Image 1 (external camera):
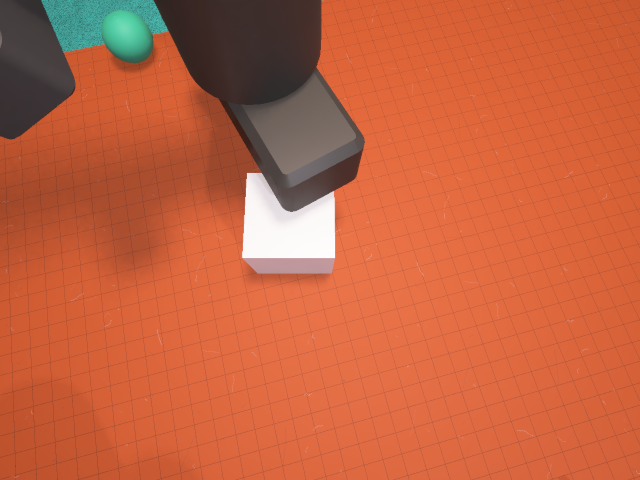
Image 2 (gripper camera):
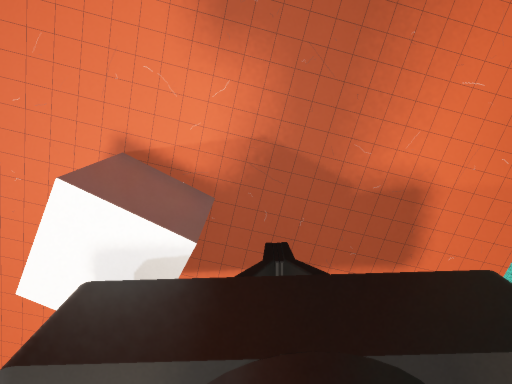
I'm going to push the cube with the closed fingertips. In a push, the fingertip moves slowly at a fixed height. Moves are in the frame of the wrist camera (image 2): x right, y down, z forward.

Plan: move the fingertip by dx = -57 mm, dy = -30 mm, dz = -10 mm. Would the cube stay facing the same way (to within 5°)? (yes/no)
no

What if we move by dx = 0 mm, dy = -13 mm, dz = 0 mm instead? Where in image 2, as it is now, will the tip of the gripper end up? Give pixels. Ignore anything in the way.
(276, 230)

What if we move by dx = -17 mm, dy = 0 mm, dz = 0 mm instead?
(245, 254)
